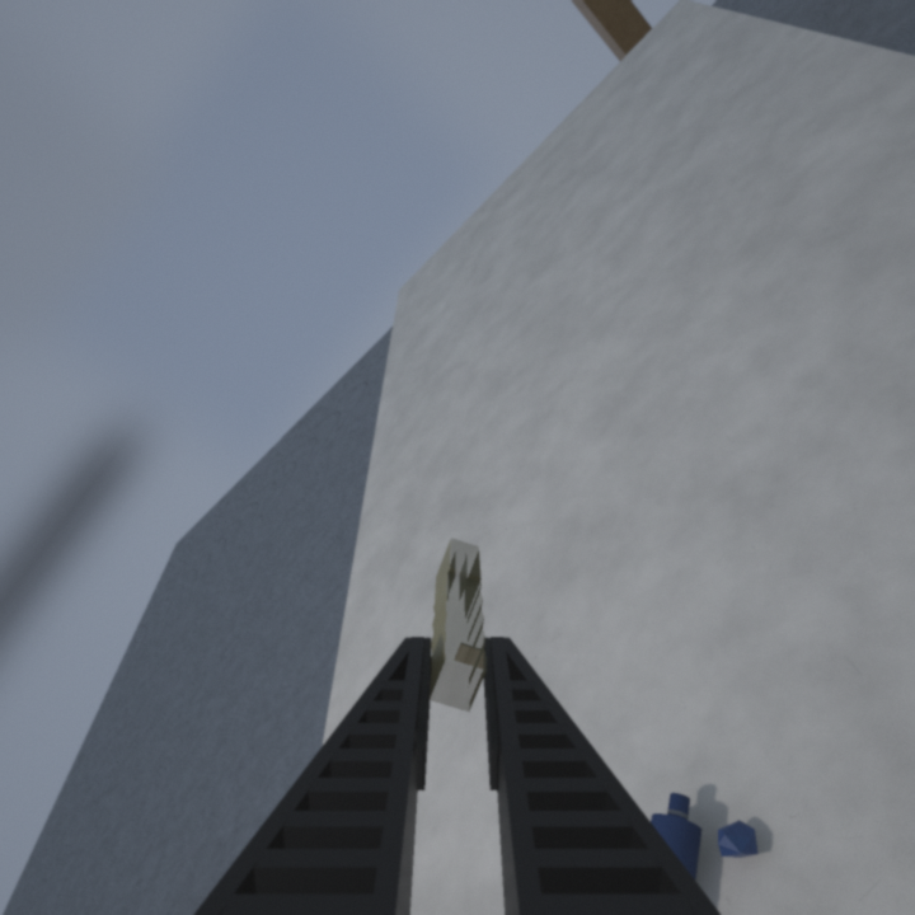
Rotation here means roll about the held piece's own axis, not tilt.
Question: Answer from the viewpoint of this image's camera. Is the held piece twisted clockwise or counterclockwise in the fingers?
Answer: Clockwise

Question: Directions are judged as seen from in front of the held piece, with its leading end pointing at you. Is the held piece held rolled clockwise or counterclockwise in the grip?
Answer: Counterclockwise

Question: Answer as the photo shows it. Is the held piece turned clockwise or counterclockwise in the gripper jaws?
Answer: Clockwise
